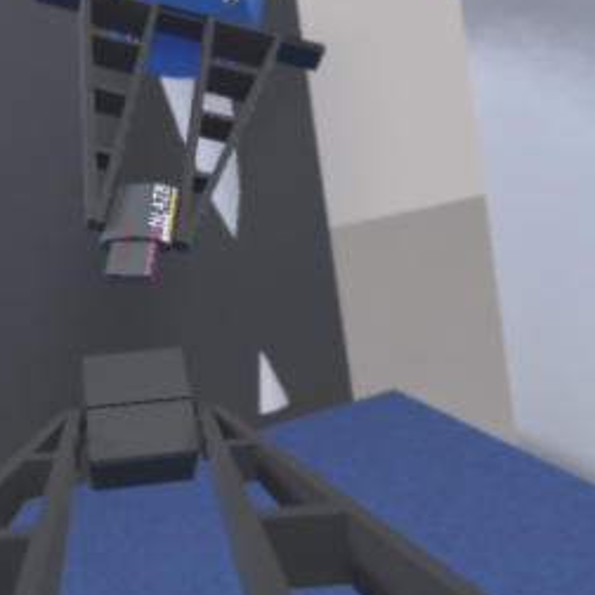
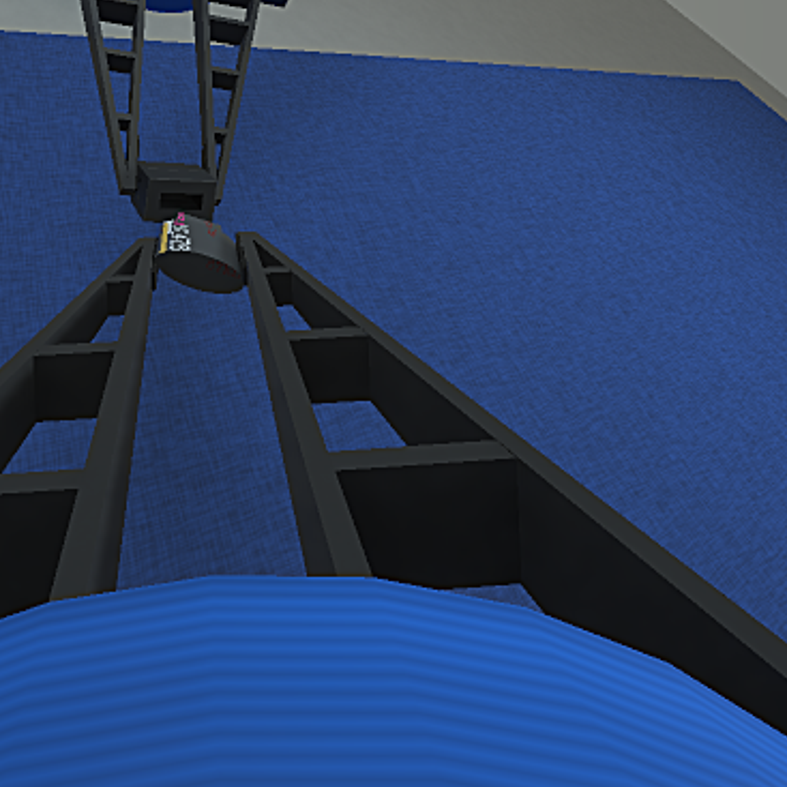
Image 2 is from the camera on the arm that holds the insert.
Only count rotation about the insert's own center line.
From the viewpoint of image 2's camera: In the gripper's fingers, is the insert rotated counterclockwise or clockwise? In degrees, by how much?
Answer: 20° clockwise
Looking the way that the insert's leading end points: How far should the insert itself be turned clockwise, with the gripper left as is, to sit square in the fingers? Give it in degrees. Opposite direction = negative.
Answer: -20
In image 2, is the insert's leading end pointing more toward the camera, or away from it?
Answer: Away
